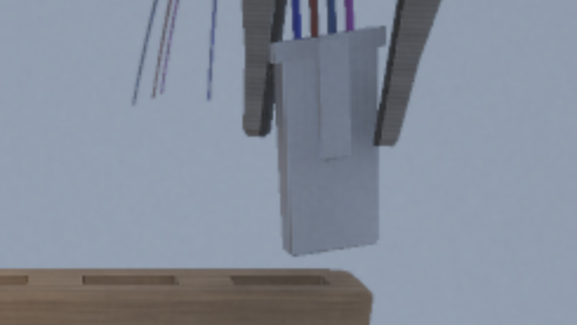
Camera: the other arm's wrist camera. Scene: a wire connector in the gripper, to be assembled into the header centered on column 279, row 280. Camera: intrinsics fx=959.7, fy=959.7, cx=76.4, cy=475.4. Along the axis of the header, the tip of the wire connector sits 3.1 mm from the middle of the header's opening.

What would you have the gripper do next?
Swing the wire connector's tail end 8° right, pivoting on its tip. Roll it 3° clockwise, as seen from its tail end. Shift the wire connector 0.0057 m left and 0.0057 m towards the camera. Then guide it straight in.
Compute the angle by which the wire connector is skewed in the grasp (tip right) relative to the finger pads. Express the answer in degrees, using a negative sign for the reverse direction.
+10
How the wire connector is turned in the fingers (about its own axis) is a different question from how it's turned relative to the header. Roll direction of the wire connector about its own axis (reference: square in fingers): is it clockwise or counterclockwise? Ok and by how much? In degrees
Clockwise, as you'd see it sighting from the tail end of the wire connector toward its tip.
Counterclockwise, 20°
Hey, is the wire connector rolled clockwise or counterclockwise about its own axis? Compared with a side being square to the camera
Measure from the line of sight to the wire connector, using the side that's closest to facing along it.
Counterclockwise
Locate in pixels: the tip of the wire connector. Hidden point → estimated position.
[330, 247]
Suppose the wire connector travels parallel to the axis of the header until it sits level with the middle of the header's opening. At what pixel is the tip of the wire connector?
[327, 271]
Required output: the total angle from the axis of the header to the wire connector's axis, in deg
8°
